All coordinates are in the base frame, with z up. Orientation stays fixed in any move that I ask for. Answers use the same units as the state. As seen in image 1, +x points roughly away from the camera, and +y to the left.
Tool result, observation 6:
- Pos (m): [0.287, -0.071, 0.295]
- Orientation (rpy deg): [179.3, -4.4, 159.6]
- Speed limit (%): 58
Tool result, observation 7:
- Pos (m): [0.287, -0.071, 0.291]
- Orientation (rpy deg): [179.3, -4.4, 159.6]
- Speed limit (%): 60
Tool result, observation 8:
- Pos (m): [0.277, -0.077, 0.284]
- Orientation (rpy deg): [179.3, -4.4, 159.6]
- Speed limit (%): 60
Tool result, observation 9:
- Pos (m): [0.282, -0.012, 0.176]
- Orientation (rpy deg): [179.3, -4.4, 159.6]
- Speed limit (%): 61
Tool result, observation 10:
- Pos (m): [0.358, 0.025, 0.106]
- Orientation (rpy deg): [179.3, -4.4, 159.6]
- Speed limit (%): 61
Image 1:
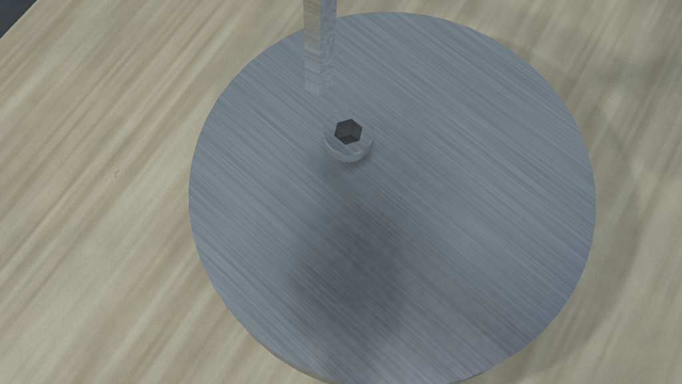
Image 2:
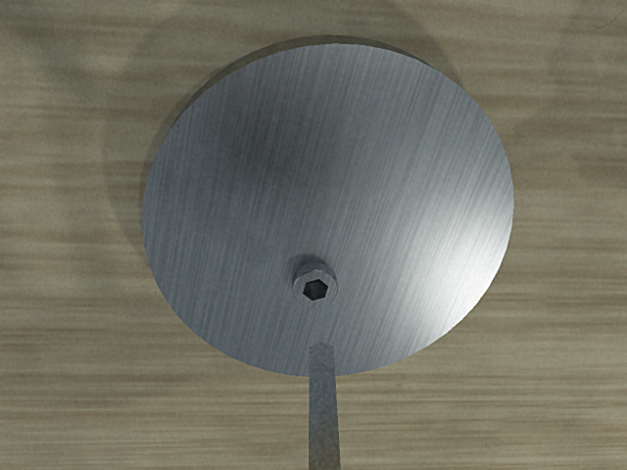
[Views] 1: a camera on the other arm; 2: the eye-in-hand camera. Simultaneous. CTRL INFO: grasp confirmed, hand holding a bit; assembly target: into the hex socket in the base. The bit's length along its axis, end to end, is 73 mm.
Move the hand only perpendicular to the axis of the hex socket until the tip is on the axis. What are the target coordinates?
[0.355, 0.015, 0.106]
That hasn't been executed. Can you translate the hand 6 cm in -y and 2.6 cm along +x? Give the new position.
[0.384, -0.035, 0.106]
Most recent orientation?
[179.3, -4.4, 159.6]
